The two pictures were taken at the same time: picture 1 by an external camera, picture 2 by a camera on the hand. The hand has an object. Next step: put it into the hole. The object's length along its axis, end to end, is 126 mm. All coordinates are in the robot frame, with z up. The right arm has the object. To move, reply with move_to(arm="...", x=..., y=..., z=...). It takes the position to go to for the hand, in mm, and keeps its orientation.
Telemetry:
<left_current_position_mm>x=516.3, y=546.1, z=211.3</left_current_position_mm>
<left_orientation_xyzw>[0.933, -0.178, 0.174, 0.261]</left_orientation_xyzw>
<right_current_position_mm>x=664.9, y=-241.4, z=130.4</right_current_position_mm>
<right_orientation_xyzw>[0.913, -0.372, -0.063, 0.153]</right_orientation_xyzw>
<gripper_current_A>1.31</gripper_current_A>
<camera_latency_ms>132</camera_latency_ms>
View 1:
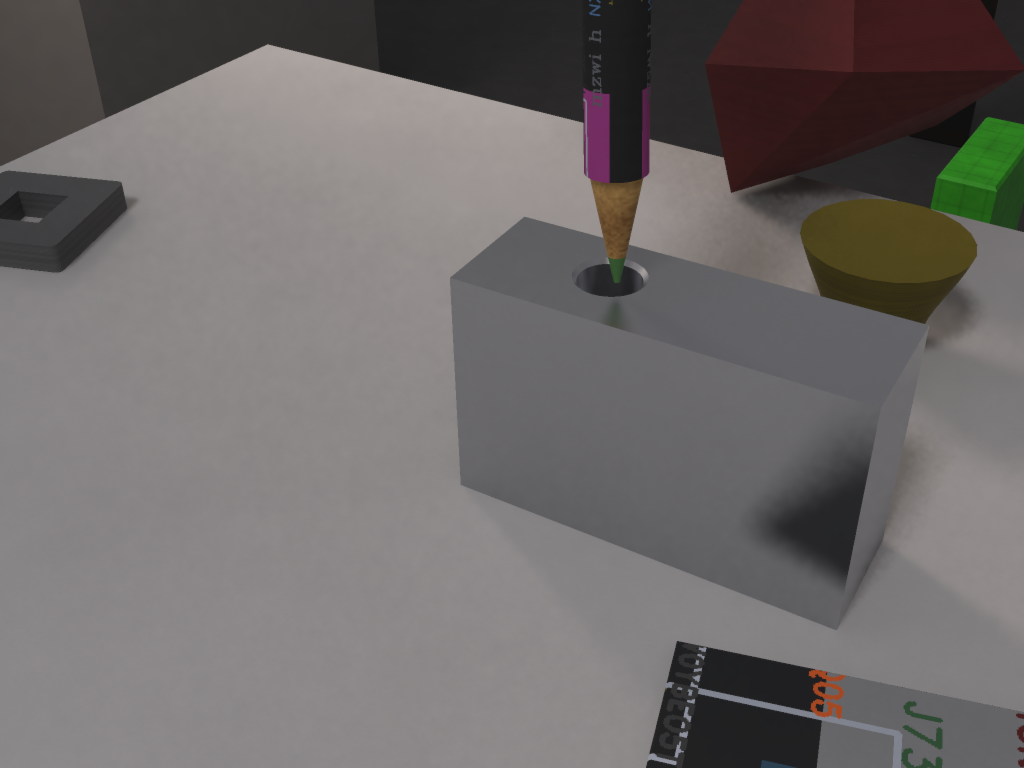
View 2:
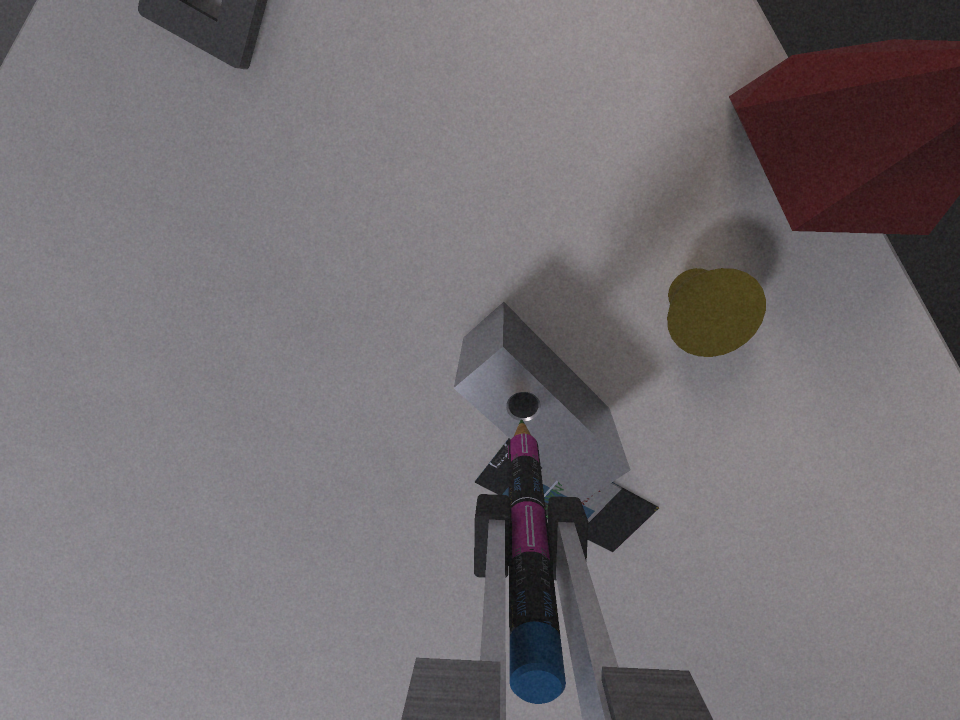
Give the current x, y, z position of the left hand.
x=516.3, y=546.1, z=211.3
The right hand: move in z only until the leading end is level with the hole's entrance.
move_to(arm="right", x=664.9, y=-241.4, z=128.0)
